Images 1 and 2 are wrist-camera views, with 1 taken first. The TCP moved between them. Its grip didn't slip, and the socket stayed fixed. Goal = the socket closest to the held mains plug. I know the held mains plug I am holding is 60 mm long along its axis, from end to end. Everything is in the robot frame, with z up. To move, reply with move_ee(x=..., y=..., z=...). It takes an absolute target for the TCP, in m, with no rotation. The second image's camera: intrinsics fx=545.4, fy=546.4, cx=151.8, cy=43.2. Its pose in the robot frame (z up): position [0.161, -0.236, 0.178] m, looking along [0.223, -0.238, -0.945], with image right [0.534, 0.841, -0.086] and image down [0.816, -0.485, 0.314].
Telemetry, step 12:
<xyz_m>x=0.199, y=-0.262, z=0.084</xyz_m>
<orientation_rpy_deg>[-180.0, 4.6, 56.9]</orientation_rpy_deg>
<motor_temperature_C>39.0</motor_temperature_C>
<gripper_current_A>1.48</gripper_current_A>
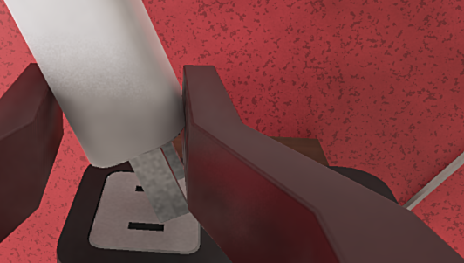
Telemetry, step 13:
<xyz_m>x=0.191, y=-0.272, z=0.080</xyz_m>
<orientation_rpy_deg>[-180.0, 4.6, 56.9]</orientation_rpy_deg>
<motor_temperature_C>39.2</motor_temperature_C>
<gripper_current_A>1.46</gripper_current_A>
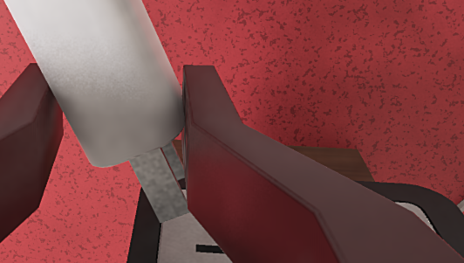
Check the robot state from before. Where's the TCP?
x=0.191, y=-0.272, z=0.080
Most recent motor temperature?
39.2 C
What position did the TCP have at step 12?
x=0.199, y=-0.262, z=0.084
